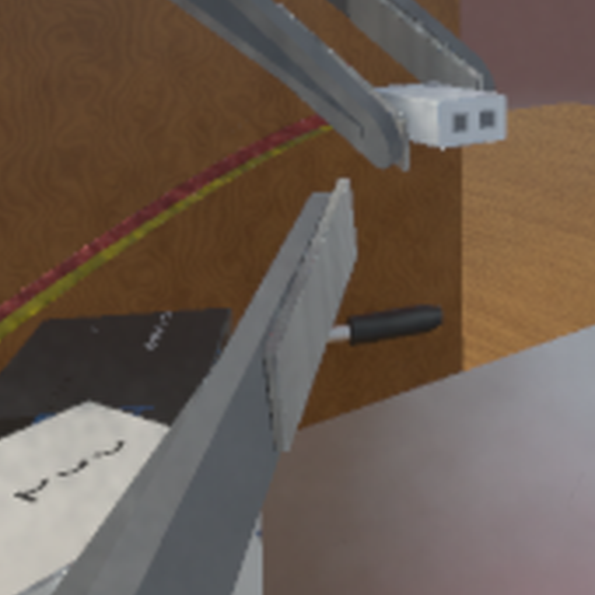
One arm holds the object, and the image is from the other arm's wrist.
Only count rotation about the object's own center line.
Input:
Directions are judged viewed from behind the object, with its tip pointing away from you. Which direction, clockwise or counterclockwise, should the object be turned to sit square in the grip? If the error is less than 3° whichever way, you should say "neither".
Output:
clockwise
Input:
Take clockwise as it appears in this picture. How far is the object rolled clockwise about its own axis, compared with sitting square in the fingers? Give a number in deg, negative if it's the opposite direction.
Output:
22
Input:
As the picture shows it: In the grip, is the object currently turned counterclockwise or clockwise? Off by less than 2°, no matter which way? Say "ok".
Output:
clockwise
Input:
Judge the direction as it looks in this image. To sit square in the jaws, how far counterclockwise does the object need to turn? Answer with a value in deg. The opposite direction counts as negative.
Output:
22
